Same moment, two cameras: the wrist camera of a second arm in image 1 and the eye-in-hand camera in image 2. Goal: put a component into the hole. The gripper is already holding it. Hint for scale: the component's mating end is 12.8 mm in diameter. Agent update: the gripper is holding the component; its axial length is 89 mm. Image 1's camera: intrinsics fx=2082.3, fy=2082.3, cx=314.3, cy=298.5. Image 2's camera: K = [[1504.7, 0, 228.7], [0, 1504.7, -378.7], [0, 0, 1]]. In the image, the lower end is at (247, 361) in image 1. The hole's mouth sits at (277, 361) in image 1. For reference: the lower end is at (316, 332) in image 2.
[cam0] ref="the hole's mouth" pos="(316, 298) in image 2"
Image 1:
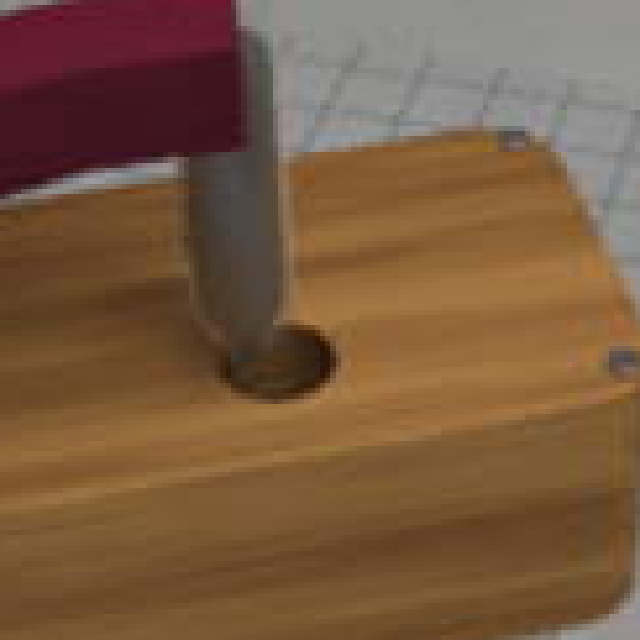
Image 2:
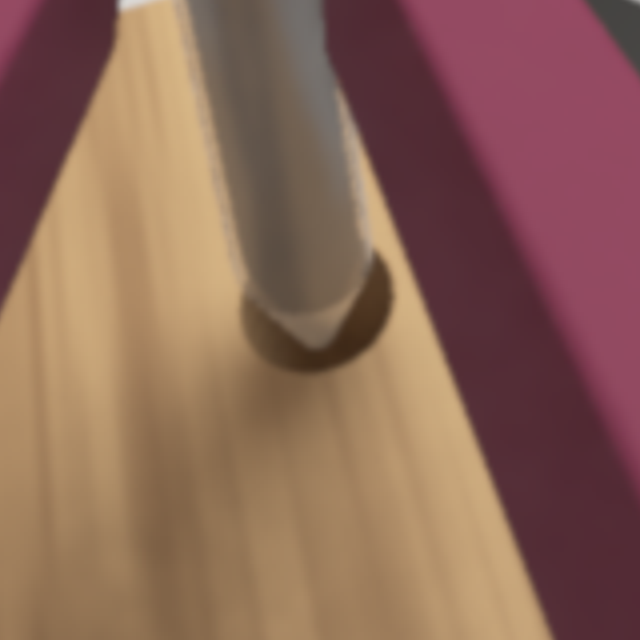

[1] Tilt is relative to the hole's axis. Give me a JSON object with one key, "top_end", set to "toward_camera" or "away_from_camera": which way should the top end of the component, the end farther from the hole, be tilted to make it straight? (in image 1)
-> {"top_end": "away_from_camera"}

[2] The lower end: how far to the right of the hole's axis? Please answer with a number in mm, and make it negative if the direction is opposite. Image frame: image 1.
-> -4

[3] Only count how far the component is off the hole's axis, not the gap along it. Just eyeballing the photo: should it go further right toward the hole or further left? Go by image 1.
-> It should go further right.
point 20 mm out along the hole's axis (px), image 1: (268, 239)
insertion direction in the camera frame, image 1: [0.04, 0.76, 0.65]
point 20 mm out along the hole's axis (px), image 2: (270, 158)
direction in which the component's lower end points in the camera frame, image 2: [0.15, 0.86, 0.49]
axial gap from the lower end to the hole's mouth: 0 mm
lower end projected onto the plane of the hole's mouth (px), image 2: (317, 334)
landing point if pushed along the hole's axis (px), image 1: (248, 362)

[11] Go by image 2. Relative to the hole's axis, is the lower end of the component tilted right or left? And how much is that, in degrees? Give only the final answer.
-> 5° left

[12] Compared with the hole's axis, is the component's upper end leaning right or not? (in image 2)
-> yes

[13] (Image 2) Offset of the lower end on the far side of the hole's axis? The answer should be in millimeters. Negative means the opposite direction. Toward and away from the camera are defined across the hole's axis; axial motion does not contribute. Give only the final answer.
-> -4

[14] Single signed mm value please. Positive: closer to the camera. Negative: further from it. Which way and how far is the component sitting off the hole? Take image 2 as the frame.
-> 4
